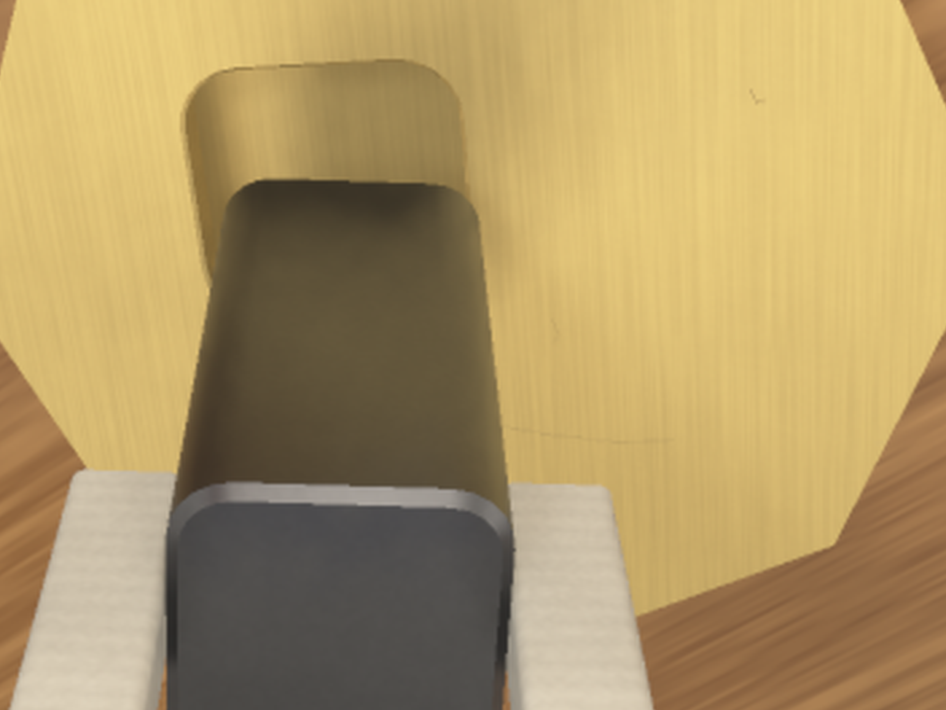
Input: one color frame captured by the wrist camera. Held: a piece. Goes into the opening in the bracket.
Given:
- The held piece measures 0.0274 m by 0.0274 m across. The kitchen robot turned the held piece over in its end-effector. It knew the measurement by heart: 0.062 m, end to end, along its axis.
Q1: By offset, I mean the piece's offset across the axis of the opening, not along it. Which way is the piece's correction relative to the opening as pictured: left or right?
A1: Left
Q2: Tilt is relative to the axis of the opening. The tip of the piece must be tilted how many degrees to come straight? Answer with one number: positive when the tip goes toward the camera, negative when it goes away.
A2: +3°
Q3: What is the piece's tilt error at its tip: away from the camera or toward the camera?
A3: The tip is off by 3° away from the camera.
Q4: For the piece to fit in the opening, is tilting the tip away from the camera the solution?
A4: No
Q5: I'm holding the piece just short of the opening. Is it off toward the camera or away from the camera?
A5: It's off away from the camera.
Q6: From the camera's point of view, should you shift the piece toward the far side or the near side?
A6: The near side
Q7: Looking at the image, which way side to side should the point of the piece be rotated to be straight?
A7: Right
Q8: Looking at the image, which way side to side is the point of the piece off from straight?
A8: Left
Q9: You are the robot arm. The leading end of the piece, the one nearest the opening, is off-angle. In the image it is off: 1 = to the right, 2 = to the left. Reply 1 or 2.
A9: 2
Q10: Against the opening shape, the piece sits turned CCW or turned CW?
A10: CW
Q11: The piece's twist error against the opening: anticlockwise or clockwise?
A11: The twist error is clockwise.
